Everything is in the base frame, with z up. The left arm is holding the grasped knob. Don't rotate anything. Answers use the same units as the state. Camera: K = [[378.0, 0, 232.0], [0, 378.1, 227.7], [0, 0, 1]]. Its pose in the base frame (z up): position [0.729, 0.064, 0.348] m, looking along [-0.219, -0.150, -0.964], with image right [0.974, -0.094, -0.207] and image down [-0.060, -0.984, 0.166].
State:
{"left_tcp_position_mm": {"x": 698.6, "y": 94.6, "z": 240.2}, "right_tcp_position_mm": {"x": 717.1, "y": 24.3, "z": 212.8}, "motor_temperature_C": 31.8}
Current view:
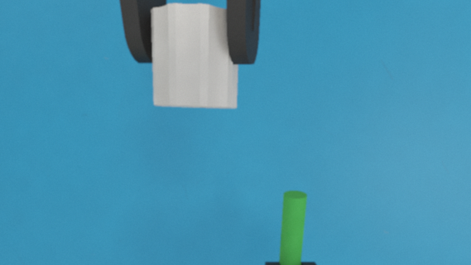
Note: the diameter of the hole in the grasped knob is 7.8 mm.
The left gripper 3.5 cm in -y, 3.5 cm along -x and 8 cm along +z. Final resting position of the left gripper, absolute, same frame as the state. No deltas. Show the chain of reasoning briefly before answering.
Now at {"x": 698.6, "y": 94.6, "z": 240.2}
Move by {"x": -35.0, "y": -35.0, "z": 80.0}
x: 698.6 - 35.0 = 663.6
y: 94.6 - 35.0 = 59.6
z: 240.2 + 80.0 = 320.2
Answer: {"x": 663.6, "y": 59.6, "z": 320.2}
